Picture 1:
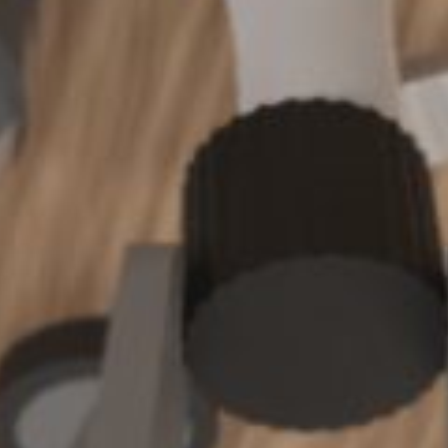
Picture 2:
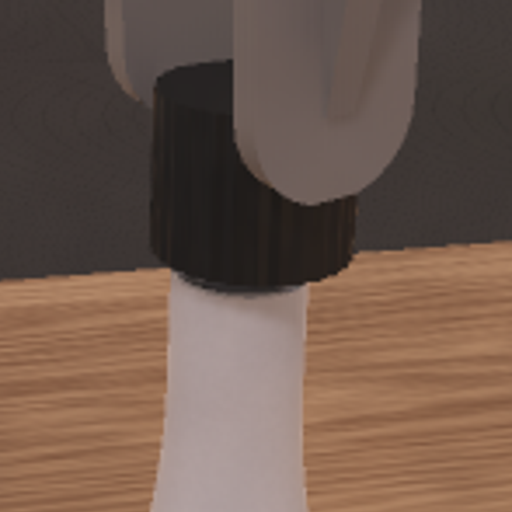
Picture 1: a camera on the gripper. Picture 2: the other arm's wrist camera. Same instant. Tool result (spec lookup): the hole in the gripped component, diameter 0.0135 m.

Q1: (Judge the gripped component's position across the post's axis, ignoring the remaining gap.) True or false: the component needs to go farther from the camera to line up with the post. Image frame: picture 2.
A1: True

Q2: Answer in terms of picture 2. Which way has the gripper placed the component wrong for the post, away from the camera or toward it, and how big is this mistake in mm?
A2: Toward the camera, 1.3 mm.

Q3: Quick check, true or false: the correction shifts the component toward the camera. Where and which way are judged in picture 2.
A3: False

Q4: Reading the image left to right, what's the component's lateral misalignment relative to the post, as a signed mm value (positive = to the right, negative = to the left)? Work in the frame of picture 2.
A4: +1.0 mm

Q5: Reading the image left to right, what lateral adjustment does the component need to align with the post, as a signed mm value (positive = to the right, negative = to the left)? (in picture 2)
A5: -1.0 mm

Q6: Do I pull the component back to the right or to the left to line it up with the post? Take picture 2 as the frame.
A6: left
